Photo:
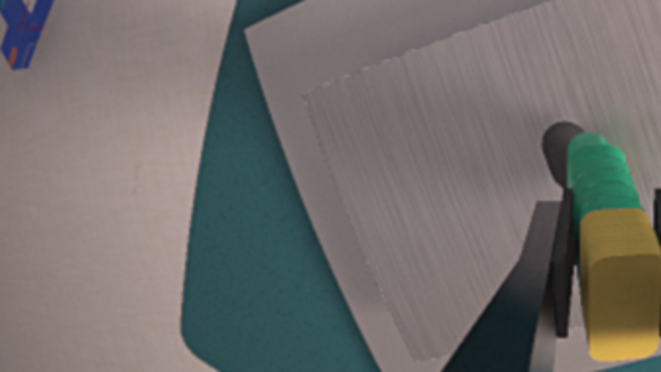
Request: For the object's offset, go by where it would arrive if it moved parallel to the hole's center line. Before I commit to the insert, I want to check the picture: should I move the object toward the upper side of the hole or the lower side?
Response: Move it toward the lower side in the picture.

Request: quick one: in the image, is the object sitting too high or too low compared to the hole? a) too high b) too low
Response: a

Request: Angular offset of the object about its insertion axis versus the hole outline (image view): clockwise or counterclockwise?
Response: clockwise

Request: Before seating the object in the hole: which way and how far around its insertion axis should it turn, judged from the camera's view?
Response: counterclockwise 19°

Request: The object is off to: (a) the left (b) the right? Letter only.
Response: b

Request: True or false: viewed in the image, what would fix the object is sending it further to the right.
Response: False

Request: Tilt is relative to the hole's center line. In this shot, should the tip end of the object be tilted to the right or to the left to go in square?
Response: It should be tilted to the right.

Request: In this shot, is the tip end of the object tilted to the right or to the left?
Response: It's tilted to the left.

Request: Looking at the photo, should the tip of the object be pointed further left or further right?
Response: It should be pointed further right.

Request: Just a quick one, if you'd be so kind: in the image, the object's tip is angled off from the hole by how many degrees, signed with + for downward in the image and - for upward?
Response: -15°

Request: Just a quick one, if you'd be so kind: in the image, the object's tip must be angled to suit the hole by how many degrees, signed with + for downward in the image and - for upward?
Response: +15°

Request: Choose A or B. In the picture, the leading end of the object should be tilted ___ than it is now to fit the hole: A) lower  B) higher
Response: A
